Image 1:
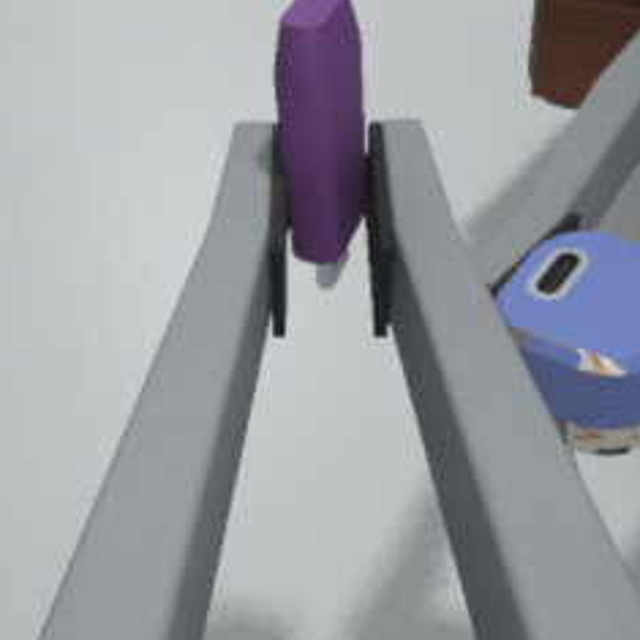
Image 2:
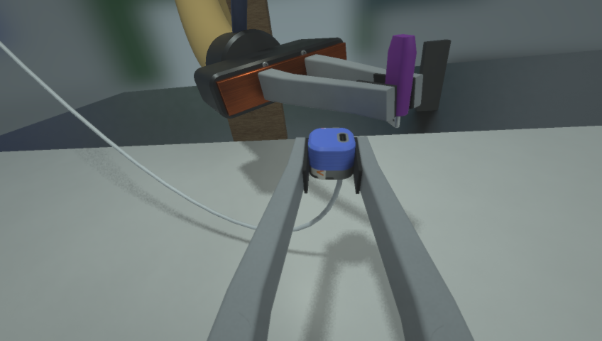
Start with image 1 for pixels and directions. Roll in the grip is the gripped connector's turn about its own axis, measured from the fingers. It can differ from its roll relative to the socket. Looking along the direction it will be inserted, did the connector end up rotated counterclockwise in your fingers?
No
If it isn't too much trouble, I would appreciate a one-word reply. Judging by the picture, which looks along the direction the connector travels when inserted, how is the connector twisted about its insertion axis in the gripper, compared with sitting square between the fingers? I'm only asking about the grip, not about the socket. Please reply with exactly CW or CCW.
CW
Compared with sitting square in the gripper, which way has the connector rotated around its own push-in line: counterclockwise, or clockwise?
It has rotated clockwise, by 21 degrees.
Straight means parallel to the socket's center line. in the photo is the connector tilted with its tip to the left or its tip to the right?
left
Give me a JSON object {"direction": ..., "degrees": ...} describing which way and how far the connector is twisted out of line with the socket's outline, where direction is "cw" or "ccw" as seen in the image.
{"direction": "ccw", "degrees": 16}
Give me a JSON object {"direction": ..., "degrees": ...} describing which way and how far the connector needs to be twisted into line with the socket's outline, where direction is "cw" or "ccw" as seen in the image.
{"direction": "cw", "degrees": 16}
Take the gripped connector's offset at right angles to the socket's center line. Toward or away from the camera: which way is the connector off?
Away from the camera
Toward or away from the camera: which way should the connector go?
Toward the camera
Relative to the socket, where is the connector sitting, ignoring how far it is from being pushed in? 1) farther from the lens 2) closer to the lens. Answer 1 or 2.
1
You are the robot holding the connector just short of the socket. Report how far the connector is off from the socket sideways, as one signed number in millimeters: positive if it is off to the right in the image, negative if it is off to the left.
-28.8 mm
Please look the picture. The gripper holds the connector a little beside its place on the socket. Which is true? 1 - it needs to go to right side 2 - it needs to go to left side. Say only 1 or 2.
1
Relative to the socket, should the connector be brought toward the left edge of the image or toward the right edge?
It should be brought toward the right edge.
